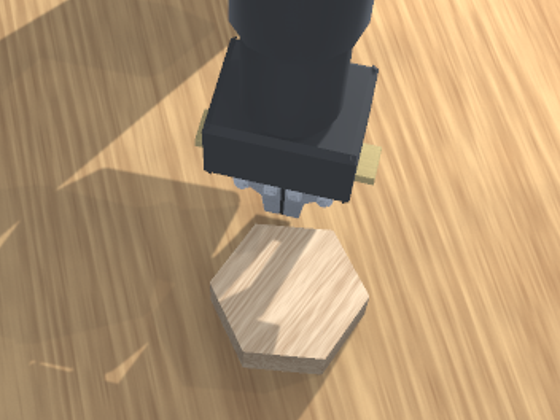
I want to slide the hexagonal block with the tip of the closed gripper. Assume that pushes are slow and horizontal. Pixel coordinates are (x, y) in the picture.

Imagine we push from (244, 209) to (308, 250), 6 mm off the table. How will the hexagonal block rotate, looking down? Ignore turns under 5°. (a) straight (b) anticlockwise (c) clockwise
c
